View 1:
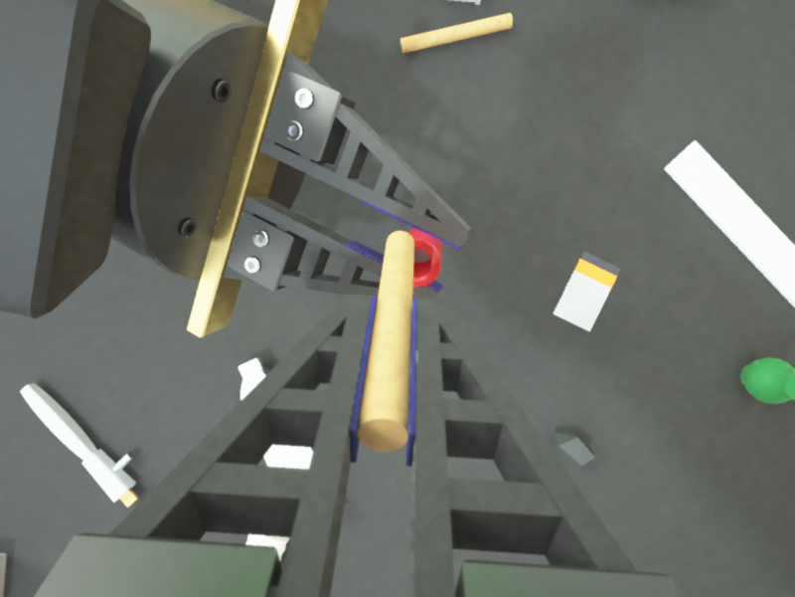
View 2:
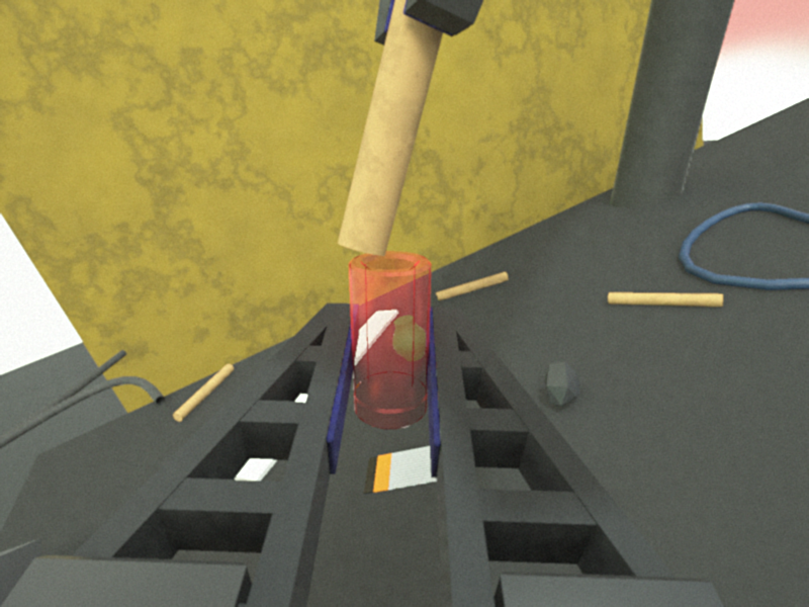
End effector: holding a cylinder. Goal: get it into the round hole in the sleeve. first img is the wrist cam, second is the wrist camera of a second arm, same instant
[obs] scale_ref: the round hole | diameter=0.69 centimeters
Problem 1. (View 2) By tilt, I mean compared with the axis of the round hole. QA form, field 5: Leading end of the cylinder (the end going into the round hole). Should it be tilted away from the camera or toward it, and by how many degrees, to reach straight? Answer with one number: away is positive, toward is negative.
9°

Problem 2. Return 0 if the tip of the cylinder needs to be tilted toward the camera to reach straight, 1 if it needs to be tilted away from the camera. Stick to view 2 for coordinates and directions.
1

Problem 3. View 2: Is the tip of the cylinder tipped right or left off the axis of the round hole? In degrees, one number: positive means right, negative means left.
-15

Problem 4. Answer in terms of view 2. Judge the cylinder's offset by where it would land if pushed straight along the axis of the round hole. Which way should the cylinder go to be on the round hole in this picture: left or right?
right

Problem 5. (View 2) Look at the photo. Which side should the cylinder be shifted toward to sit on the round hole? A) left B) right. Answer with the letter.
B

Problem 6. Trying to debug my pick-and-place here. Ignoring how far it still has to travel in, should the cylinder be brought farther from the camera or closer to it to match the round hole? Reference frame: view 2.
Farther

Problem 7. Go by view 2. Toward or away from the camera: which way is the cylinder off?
Toward the camera

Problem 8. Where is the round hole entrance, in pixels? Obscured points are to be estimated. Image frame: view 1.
(416, 264)

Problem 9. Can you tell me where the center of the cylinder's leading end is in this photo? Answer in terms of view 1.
(400, 243)

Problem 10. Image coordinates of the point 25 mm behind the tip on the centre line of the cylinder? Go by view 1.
(394, 310)

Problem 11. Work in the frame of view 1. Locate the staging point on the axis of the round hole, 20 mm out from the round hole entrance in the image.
(409, 286)

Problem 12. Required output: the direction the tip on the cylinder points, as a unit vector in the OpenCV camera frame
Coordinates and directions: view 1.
[0.05, -0.55, 0.83]

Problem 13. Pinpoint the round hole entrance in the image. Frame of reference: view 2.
(390, 260)

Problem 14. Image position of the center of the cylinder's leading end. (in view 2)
(361, 248)

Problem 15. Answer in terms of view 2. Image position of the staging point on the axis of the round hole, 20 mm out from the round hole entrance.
(389, 98)

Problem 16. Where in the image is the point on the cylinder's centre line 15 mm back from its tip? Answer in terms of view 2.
(392, 123)

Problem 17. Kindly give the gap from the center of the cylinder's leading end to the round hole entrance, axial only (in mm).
2.9

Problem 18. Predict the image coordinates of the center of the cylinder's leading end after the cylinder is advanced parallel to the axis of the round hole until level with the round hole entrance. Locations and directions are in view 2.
(362, 271)

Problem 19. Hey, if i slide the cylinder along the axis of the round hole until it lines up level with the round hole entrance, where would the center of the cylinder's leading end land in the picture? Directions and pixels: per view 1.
(401, 241)

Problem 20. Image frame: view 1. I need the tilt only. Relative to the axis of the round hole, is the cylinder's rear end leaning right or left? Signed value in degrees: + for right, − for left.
3

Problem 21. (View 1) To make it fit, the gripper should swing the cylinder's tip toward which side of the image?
Right

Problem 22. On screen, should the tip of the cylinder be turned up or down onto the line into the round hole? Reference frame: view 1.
down

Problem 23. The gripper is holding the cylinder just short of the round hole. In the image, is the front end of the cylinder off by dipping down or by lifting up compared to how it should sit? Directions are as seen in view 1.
up
